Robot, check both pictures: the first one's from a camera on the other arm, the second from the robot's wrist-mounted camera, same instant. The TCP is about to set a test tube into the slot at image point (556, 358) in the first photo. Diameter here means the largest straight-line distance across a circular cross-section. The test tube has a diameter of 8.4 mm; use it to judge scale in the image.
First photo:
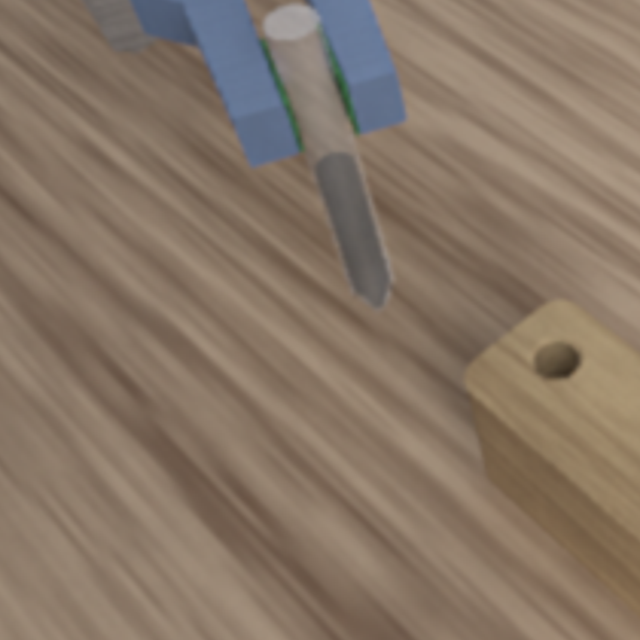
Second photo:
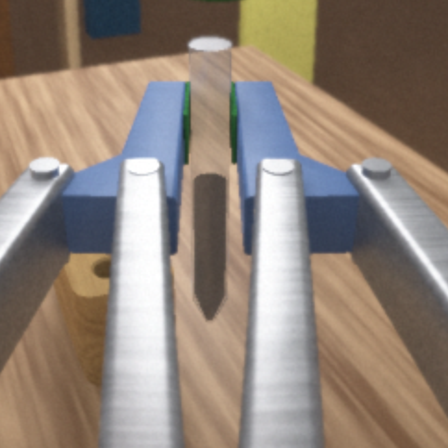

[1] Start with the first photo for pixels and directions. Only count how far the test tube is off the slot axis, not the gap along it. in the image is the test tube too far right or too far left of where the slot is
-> too far left
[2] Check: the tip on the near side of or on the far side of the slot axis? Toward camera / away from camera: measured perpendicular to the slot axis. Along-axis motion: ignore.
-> Far side
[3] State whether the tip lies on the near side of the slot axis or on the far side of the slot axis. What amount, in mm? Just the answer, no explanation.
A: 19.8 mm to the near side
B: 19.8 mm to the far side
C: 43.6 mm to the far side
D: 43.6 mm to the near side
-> B
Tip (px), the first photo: (379, 307)
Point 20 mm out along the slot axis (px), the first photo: (548, 292)
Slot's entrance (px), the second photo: (109, 267)
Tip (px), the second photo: (209, 320)
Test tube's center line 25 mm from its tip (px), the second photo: (209, 235)
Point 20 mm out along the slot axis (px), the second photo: (103, 205)
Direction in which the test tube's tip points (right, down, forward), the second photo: [0.00, 0.93, 0.37]
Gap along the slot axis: 2.3 mm
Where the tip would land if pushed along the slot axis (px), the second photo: (209, 327)
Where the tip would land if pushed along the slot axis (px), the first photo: (381, 314)
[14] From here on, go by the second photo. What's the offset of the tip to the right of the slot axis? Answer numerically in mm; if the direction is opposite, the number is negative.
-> 25.1
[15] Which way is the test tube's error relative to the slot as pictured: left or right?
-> Right
